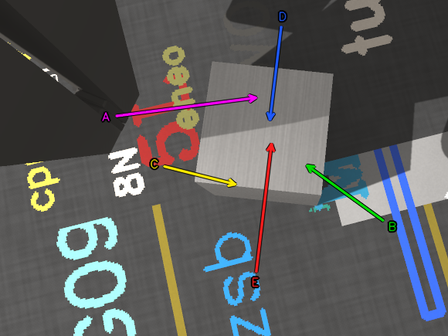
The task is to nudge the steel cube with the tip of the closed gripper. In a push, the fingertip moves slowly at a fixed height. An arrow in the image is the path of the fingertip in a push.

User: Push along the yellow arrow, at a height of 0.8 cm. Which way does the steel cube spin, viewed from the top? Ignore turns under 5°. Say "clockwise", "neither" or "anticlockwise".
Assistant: anticlockwise

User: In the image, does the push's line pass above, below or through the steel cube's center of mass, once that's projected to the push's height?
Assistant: Below it

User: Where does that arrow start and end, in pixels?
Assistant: From (164, 166) to (235, 184)
